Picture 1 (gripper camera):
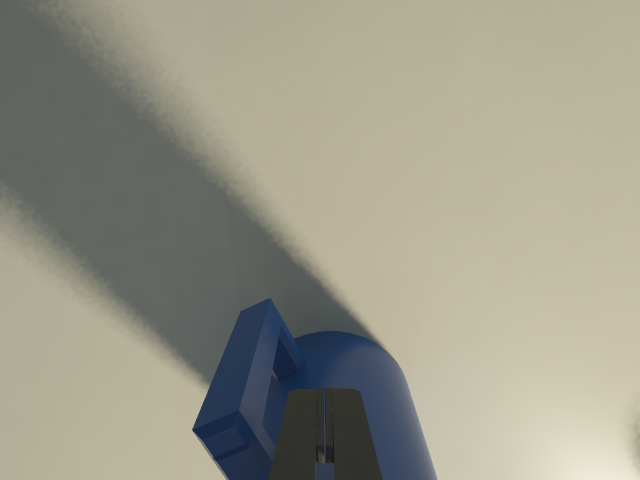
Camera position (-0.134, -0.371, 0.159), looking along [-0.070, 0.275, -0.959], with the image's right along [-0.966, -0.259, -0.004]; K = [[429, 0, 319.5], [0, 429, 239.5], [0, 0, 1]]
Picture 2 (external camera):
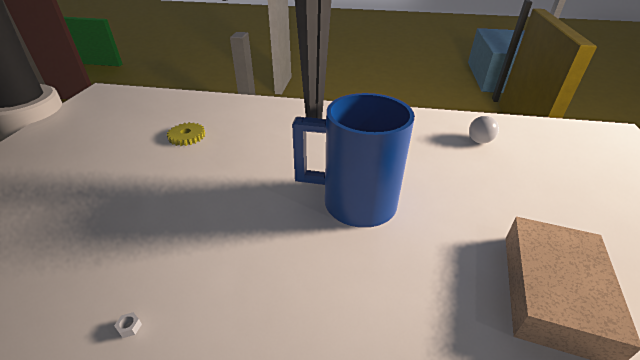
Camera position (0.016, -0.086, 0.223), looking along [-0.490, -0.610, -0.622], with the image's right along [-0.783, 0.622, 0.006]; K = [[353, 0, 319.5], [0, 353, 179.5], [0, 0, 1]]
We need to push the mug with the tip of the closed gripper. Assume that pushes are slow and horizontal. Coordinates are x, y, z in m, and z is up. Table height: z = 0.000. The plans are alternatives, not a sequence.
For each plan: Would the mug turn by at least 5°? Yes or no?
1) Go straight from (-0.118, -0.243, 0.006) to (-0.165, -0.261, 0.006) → No
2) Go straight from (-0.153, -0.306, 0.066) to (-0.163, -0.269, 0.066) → No
